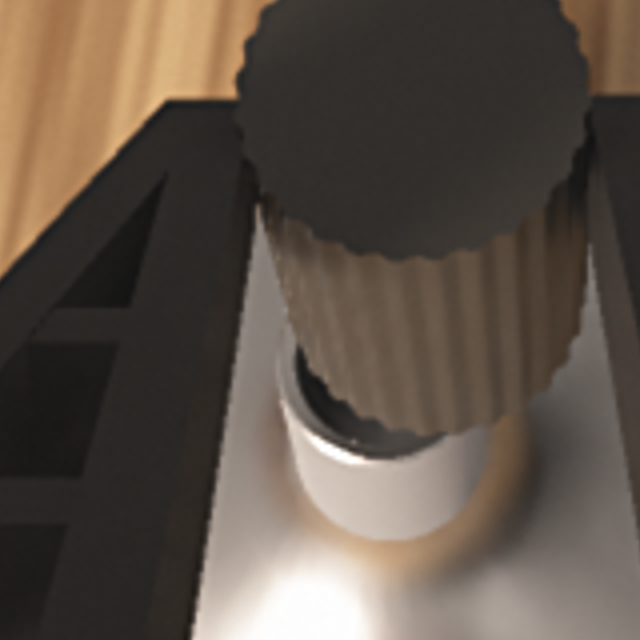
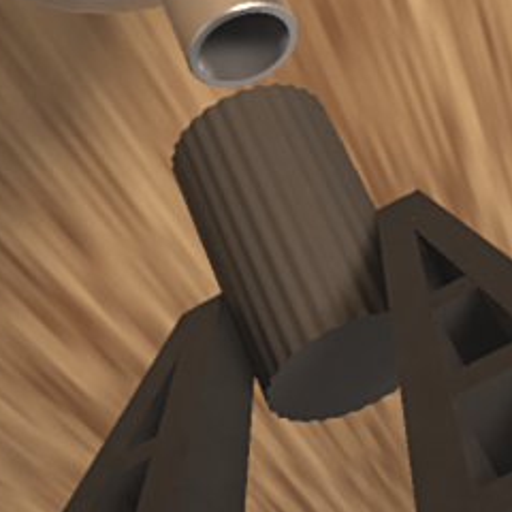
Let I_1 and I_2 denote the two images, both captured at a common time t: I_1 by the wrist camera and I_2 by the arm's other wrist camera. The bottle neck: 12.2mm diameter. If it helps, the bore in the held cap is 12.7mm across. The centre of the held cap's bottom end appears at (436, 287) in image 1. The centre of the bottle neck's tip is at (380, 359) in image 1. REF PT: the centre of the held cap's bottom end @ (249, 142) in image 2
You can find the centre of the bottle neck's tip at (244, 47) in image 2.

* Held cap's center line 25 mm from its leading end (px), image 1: (414, 107)
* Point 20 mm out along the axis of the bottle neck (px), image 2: (310, 195)
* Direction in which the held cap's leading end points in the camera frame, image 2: [-0.35, -0.69, 0.63]
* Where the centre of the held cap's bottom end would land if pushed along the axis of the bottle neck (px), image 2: (217, 67)
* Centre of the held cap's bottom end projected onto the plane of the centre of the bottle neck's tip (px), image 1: (440, 348)
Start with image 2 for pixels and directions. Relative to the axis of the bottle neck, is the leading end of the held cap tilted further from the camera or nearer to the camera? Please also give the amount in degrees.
0°
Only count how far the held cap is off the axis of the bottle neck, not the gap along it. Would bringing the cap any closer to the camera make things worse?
No
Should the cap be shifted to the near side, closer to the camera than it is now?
Yes
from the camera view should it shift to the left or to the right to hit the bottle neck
to the right
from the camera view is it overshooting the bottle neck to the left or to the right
to the left
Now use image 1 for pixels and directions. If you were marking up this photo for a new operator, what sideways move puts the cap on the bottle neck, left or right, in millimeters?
Left, 3.5 mm
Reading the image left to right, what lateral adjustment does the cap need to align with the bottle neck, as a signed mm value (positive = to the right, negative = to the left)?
-3.5 mm
